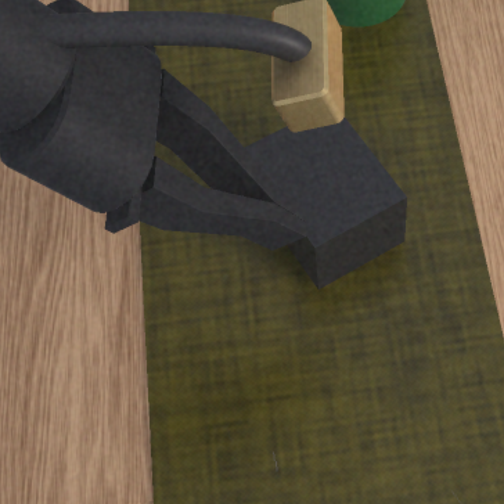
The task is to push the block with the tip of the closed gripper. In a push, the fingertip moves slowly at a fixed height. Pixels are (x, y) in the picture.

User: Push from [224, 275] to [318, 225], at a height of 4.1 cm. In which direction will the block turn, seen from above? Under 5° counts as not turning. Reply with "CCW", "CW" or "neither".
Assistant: CCW

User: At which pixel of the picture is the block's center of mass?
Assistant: [326, 195]
